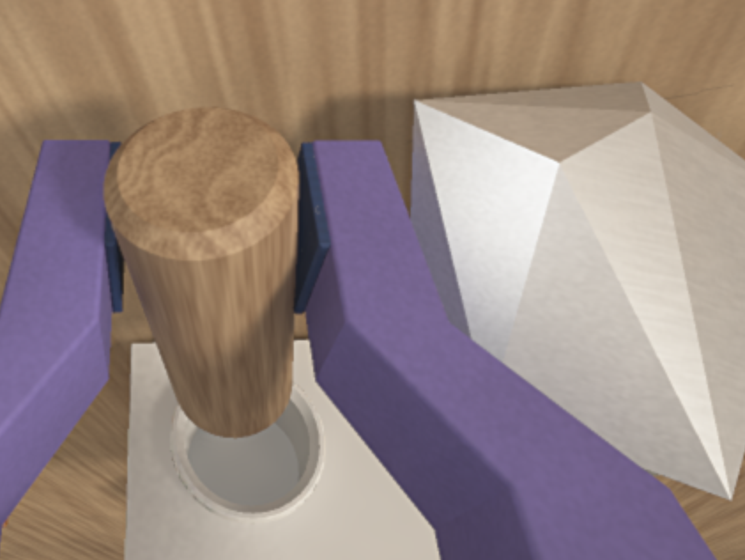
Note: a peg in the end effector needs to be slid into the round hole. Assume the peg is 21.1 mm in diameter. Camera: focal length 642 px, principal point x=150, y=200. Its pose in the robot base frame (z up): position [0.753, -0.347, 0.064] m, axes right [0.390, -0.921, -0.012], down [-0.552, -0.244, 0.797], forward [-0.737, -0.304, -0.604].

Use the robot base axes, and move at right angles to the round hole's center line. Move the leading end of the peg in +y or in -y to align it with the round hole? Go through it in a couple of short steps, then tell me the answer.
Move right ≈ 3.9 mm, along [0.45, -0.88, 0.19]
Move away from the camera ≈ -2.2 mm, along [0.09, -0.17, -0.98]
y: 3.9 × -0.88 + -2.2 × -0.17 = -3.1 mm
So: -y

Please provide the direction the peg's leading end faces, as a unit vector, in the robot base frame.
[-0.84, -0.54, 0.00]

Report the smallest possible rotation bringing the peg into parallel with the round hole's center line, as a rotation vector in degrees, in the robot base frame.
[0, 0, -5]

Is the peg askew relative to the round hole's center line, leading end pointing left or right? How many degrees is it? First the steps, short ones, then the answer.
Leading end at x=232, y=381
50 mm back along its center line: x=206, y=223
If it were straight, that would be at x=246, y=221
The difference has a component of 39.4 px left
At about 8.49 px/mm, that's 39.4 / 8.49 = 4.6 mm
Its tail end leans asin(4.6 / 50) = 5° that way, so its leading end points right
So: Right, 5 degrees

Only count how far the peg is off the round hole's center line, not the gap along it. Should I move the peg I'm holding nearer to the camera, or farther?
I should move it nearer.

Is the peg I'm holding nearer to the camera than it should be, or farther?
It's farther than it should be.

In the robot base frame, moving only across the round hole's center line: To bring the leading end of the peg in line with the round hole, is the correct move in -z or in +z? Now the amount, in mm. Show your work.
Move right ≈ 3.9 mm, along [0.45, -0.88, 0.19]
Move away from the camera ≈ -2.2 mm, along [0.09, -0.17, -0.98]
z: 3.9 × 0.19 + -2.2 × -0.98 = 2.9 mm
So: +z, 2.9 mm

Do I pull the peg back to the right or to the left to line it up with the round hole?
right

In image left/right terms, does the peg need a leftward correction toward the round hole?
No
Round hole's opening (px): x=247, y=435
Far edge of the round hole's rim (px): x=253, y=376
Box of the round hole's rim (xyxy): [184, 375, 311, 502]
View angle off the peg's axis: 21 degrees
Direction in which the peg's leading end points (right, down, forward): [0.16, 0.60, 0.78]
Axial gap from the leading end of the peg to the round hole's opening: 21.6 mm
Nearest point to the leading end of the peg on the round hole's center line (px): x=253, y=397
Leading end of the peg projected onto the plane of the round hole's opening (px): x=229, y=421
